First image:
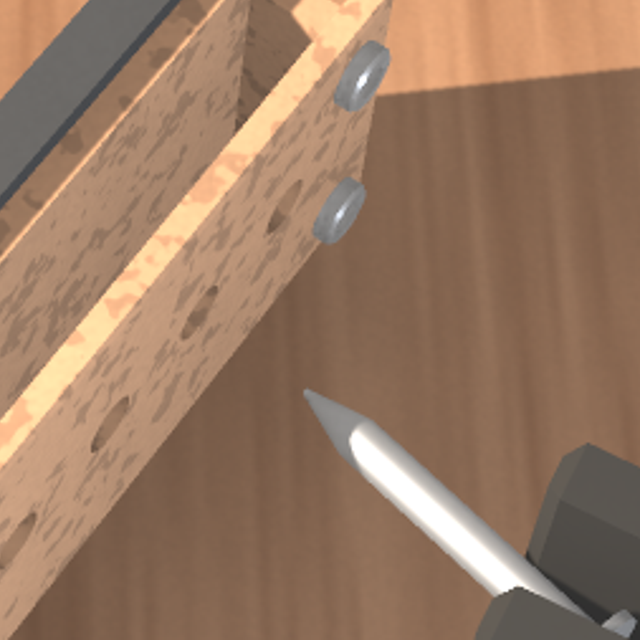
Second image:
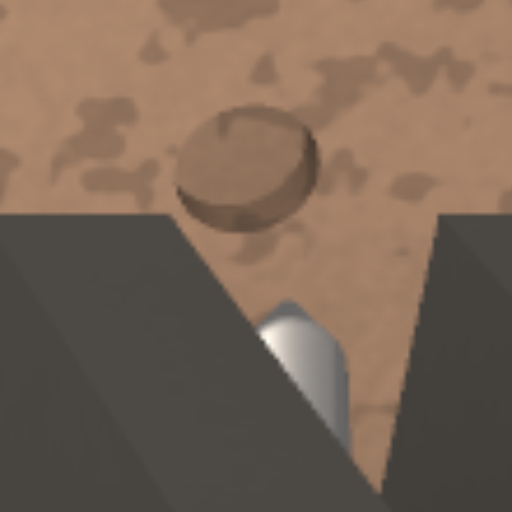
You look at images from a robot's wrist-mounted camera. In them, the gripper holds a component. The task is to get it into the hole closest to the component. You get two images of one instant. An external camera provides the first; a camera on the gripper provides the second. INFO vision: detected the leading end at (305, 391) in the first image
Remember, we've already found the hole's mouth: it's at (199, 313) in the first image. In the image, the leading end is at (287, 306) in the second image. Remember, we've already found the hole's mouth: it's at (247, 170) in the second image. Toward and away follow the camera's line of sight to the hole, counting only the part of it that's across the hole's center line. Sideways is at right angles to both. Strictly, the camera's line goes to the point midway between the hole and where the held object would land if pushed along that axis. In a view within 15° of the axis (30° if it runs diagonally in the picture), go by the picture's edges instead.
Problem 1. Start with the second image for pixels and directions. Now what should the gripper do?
Swing the component's rear end 9 degrees to the right and 6 degrees away from the viewer, pivoting on its leading end. Shift the component 0.7 mm to the right and 0.5 mm toward the viewer. Then guide it straight in.
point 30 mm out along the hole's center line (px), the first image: (507, 511)
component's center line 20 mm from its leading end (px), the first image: (485, 555)
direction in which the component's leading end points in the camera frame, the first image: [-0.71, -0.60, 0.37]
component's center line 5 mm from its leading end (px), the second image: (288, 362)
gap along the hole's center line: 10.8 mm
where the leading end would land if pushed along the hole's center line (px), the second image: (233, 189)
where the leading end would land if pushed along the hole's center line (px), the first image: (196, 320)
